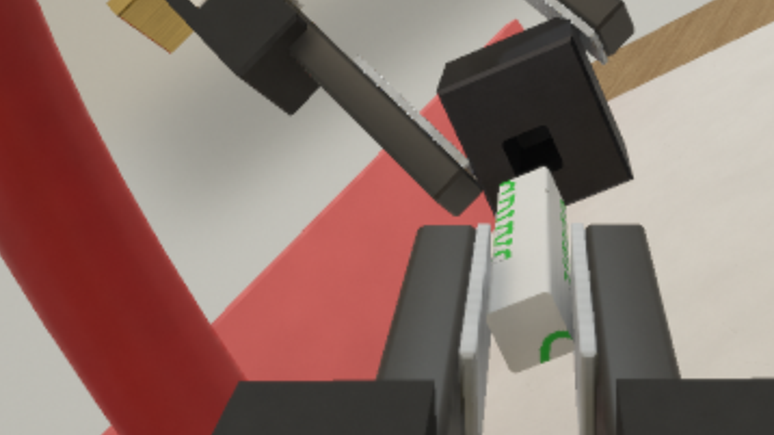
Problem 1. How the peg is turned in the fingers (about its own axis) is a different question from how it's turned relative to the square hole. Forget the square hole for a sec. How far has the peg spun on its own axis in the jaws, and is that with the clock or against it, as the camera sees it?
22 degrees against the clock

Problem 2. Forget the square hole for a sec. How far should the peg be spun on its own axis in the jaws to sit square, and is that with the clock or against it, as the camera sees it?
22 degrees with the clock
